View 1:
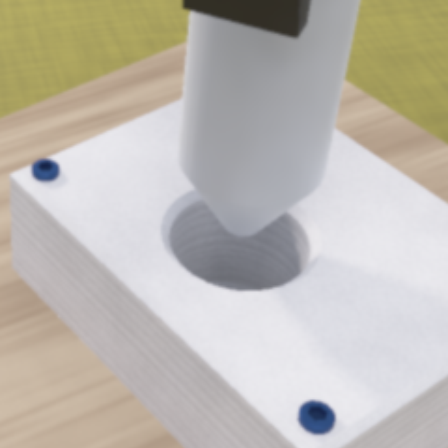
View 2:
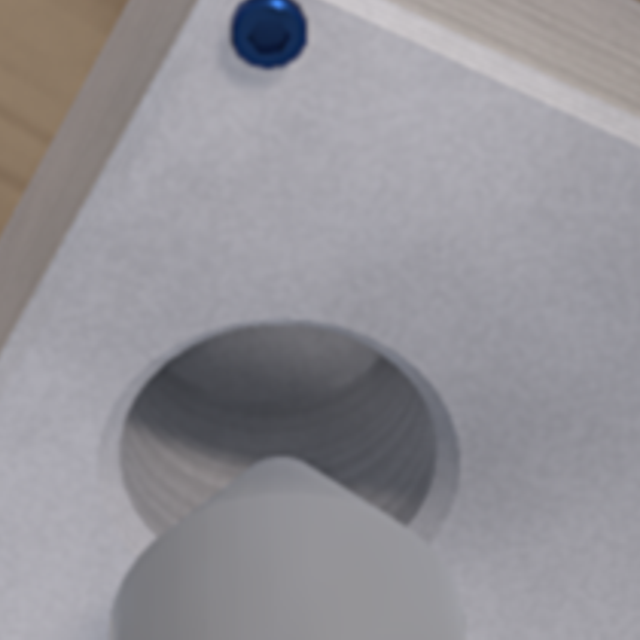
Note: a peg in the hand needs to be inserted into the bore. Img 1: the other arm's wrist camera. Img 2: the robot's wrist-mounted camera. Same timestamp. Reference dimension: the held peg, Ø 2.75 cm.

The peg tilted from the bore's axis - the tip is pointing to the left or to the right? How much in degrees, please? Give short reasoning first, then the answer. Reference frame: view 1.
Tip at (241, 224)
30 mm back along its center line: (259, 99)
If it were straight, that would be at (259, 99)
The difference has a component of 0.0 px to the right
At about 5.69 px/mm, that's 0.0 / 5.69 = 0.0 mm
Its rear end leans asin(0.0 / 30) = 0° that way
Final answer: 0°

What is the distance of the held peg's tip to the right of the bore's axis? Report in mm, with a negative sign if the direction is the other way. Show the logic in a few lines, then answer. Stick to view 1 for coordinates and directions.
Tip at (241, 224), bore at (240, 234)
Gap along the axis ≈ 2.7 mm
Pushed straight in, it lands at (240, 234)
Its miss has a component of 0.3 px to the left
Scale that way ≈ 5.16 px/mm
Offset = 0.3 / 5.16 = 0.1 mm
Final answer: -0.1

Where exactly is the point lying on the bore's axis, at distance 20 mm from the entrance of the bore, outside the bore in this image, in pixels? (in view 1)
(251, 155)

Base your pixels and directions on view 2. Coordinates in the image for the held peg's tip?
(280, 490)

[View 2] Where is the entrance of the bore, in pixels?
(278, 470)

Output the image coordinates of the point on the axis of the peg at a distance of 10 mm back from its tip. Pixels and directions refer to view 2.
(284, 574)

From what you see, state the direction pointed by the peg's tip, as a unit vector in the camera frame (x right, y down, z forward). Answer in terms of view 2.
[0.00, -0.39, 0.92]

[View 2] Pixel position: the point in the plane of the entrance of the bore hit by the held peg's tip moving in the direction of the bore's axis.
(279, 469)
